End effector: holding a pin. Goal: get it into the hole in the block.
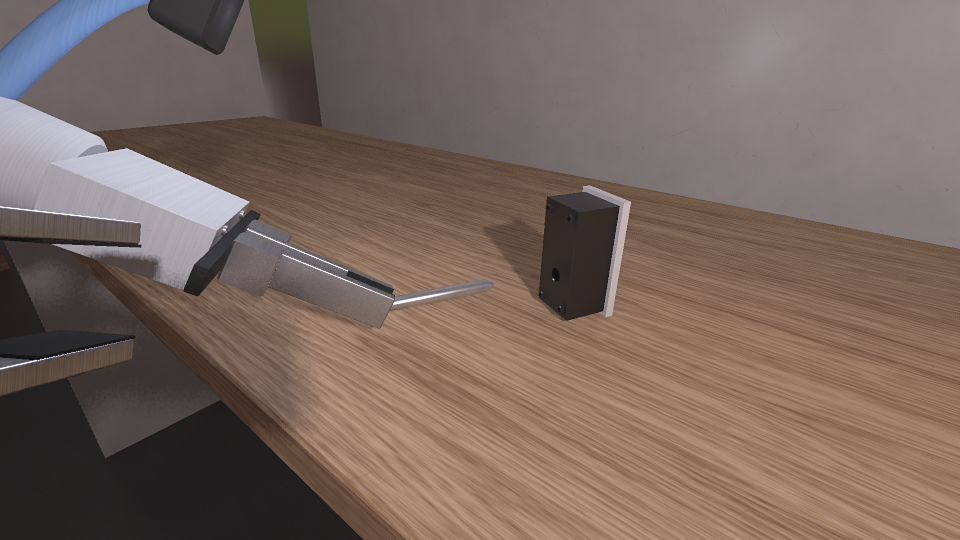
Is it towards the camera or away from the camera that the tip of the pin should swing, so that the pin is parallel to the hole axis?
Away
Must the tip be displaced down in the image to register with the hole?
Yes
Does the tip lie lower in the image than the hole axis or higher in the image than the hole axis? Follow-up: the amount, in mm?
Higher, 2.3 mm
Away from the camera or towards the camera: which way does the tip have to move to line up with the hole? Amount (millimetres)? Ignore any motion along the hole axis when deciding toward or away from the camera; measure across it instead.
Towards, 4.2 mm
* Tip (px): [493, 284]
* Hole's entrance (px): [555, 274]
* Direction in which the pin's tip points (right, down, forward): [0.96, -0.18, 0.19]
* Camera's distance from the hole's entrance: 29.0 cm
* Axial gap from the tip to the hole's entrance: 41.2 mm
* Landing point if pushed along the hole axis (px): [551, 272]
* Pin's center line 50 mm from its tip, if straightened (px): [412, 300]
